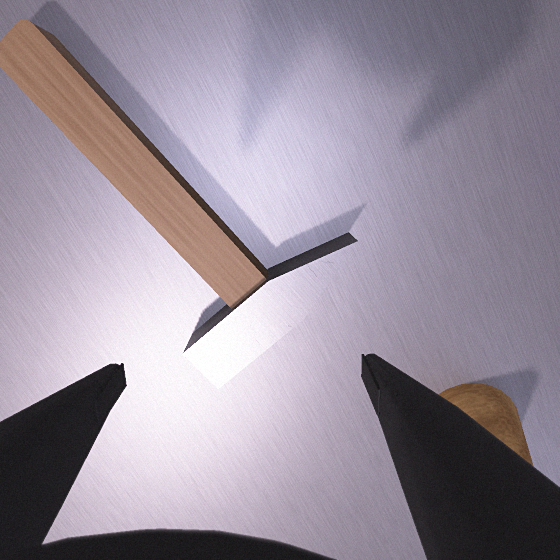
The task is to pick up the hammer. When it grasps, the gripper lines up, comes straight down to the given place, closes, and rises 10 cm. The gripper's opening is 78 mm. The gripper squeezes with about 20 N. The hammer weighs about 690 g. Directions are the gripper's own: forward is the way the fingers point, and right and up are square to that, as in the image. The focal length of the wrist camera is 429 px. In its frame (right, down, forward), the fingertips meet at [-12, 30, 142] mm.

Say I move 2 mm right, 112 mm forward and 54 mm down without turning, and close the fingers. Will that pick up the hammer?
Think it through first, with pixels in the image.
Open fingertips: [199, 366] and [326, 361]
Their height above the table: 14 mm
Way in: clear.
The fingers overlap it by 15 mm from their tips.
They meet a corner or a slope.
That's too steep for friction to hold.
Answer: No
